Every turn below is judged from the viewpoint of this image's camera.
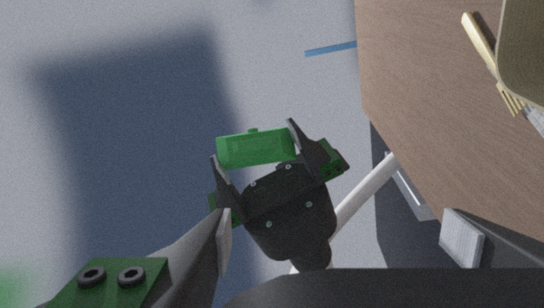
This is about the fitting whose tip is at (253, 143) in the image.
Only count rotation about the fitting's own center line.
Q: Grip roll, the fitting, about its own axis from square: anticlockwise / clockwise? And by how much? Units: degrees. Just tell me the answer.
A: 17.5° clockwise
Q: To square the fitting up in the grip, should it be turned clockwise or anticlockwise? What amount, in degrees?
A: 17.5° anticlockwise
